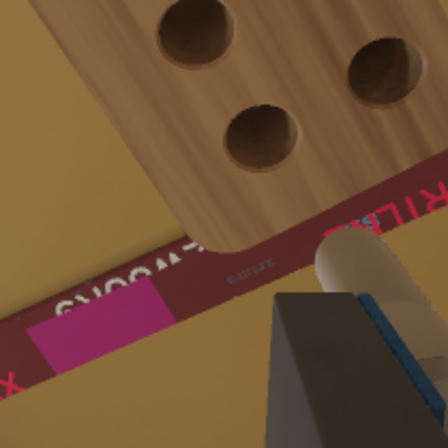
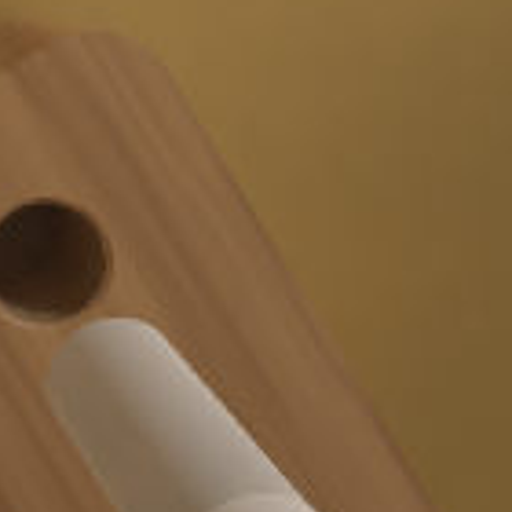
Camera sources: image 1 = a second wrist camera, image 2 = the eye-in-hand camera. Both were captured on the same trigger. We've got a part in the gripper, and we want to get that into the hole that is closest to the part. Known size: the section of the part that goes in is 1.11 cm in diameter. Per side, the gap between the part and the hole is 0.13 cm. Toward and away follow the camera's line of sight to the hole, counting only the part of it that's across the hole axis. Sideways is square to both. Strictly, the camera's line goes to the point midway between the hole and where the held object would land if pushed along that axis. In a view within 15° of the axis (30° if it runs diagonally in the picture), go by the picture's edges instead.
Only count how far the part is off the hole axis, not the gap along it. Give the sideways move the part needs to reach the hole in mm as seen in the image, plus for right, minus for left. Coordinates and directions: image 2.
+3.6 mm
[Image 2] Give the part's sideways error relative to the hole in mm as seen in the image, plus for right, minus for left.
-3.6 mm
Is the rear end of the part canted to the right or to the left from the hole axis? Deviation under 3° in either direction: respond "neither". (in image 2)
Right
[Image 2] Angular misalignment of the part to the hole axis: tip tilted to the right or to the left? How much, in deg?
8° left
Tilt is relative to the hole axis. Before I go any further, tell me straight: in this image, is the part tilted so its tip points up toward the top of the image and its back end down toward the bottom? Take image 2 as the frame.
Yes
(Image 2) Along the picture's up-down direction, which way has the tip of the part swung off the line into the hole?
Upward
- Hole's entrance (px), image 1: (262, 138)
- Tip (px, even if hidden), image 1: (352, 261)
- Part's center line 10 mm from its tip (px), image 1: (370, 291)
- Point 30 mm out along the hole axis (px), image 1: (310, 233)
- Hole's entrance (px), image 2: (45, 264)
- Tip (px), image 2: (105, 371)
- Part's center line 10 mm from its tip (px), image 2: (156, 439)
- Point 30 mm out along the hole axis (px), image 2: (122, 336)
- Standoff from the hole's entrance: 37.9 mm
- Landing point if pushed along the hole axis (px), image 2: (12, 271)
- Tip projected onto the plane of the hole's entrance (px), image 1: (282, 134)
